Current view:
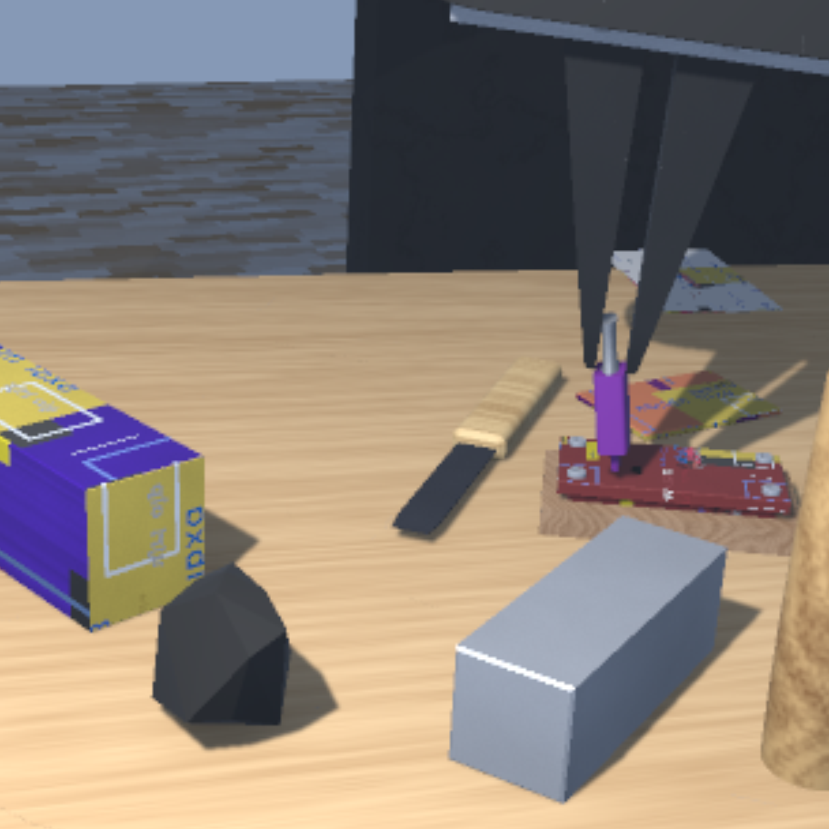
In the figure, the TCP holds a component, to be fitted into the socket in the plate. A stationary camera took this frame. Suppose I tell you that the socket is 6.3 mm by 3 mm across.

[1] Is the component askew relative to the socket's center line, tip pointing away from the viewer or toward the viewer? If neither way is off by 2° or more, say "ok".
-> ok
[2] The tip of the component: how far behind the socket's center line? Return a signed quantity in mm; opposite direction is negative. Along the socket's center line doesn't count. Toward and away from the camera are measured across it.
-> -8.6
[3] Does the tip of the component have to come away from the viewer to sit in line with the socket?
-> Yes
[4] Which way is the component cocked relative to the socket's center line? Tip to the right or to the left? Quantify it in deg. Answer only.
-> Right, 8°
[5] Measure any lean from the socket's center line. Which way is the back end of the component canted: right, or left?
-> It's canted left.
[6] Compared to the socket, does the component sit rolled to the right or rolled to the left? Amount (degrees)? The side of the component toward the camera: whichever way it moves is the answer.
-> Can't tell exactly from this view: somewhere between 40° left and 28° right. A closer look or another angle would help.
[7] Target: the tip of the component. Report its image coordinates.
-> (615, 468)
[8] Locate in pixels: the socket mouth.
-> (636, 470)
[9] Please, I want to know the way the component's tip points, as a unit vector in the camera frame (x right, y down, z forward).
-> [0.06, 0.92, 0.38]
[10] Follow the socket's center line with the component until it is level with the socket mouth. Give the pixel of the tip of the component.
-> (614, 479)
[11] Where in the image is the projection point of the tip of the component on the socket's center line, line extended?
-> (638, 459)
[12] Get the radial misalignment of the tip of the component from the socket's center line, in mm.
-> 10.8 mm
